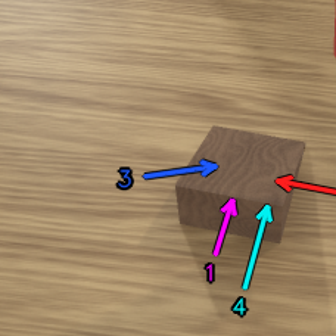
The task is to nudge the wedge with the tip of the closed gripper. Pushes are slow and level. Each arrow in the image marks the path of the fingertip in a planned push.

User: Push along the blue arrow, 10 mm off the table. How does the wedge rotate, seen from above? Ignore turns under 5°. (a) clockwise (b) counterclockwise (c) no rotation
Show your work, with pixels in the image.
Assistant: The push goes from (145, 176) to (214, 166).
In the image, it goes mostly right.
The center of mass is at (240, 183).
The push's line passes above the center of mass.
Pushing right, above the center of mass, turns it clockwise.
Answer: a
